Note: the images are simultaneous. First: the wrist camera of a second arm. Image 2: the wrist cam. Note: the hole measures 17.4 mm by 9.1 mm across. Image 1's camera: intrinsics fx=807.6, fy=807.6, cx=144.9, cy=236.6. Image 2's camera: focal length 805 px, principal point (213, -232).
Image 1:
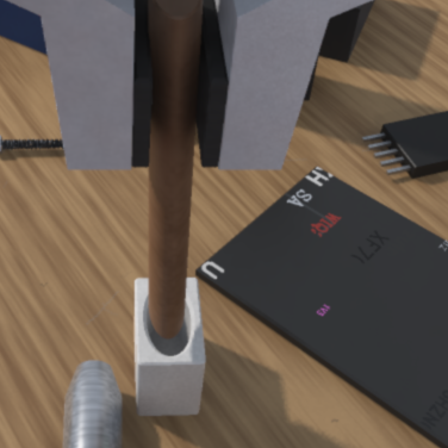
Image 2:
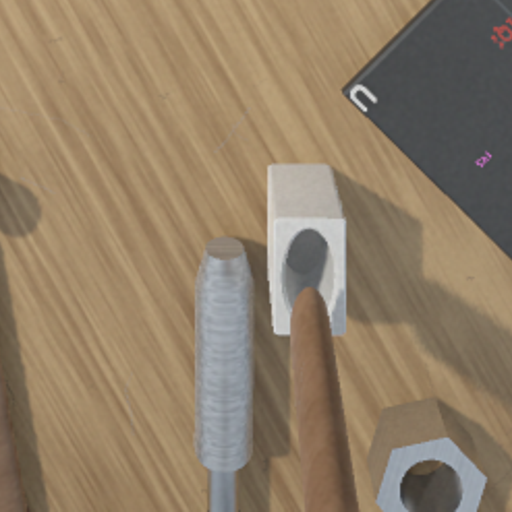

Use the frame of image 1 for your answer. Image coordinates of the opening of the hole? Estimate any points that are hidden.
(168, 318)
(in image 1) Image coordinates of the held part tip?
(166, 306)
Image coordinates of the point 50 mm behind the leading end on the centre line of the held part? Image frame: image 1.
(172, 105)
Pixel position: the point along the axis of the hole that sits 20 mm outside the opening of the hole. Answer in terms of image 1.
(173, 253)
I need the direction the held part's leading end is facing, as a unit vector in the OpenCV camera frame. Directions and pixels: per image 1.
[0.00, 0.65, 0.76]
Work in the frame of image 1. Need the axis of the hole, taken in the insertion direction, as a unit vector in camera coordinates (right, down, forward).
[-0.02, 0.67, 0.74]
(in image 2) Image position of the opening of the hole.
(310, 278)
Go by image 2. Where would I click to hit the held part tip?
(309, 328)
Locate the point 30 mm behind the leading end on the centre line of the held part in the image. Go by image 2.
(329, 492)
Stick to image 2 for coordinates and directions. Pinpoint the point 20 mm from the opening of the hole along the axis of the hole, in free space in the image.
(323, 360)
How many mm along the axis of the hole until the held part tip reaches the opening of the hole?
8.4 mm
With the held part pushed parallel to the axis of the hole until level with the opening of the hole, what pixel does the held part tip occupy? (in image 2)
(304, 296)
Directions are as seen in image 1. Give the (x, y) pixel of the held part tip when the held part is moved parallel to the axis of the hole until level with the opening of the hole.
(165, 331)
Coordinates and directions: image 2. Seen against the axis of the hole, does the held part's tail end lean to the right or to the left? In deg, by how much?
left, 1°
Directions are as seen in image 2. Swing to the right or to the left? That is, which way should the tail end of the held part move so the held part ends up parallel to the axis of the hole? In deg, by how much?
right, 1°
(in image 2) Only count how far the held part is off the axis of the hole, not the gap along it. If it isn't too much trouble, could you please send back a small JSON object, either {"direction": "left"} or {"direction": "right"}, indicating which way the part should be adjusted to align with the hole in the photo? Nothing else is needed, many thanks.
{"direction": "right"}
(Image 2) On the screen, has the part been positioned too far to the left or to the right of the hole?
It has been positioned too far to the left.
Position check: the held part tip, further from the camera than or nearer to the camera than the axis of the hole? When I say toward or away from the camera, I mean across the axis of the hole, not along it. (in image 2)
further
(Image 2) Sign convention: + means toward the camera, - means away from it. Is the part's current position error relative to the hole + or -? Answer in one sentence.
The error is -.
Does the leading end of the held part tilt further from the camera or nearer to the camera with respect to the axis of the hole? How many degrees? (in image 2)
nearer, 1°
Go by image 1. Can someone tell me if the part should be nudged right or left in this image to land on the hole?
It should be nudged right.
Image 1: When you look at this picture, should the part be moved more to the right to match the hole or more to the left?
right
